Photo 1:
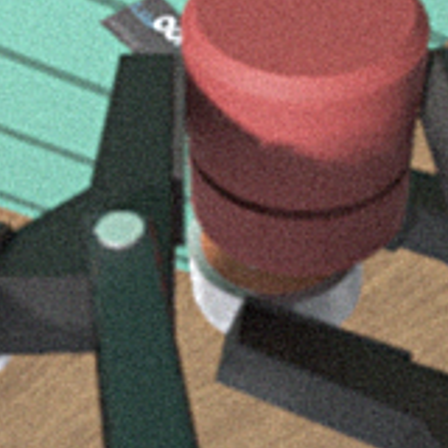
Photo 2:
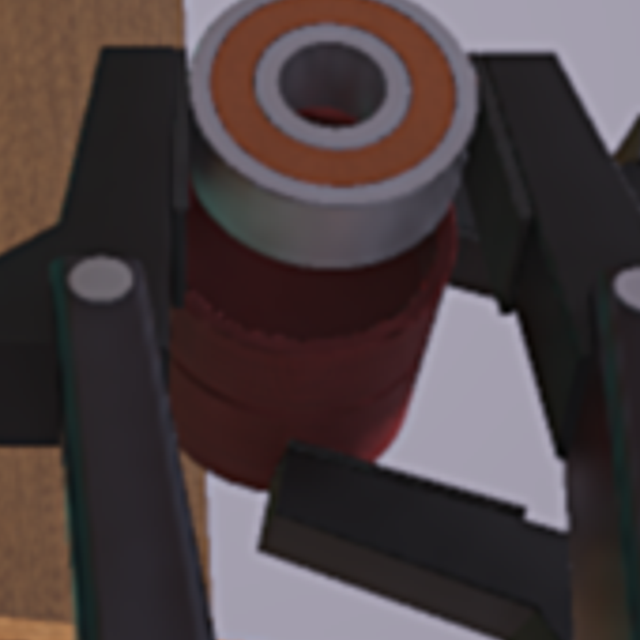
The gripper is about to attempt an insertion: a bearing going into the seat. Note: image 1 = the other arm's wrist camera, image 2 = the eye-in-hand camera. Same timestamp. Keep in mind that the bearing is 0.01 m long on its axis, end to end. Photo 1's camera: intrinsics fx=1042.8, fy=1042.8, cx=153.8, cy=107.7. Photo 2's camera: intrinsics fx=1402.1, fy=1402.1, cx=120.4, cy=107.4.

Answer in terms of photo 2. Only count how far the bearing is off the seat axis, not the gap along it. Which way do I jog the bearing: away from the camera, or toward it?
toward
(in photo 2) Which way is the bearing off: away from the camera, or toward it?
away
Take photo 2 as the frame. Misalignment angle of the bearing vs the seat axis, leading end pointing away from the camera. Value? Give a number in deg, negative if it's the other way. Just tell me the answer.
+3
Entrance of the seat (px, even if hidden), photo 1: (296, 193)
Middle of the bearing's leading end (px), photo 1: (274, 234)
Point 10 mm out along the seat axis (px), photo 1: (294, 238)
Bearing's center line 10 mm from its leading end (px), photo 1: (276, 276)
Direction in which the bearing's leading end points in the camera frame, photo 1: [-0.11, -0.75, -0.66]
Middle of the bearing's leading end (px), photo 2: (321, 148)
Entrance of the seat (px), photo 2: (299, 217)
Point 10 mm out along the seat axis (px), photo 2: (308, 158)
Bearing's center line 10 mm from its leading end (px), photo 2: (332, 86)
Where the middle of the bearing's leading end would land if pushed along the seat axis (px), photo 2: (314, 194)
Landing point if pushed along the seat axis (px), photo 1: (275, 199)
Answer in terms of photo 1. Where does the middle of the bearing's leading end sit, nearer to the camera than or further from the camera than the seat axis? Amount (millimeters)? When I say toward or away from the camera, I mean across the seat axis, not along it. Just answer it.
Nearer, 1.3 mm
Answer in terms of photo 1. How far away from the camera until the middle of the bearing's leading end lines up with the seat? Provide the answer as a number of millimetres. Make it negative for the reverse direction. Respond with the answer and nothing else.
+1.3
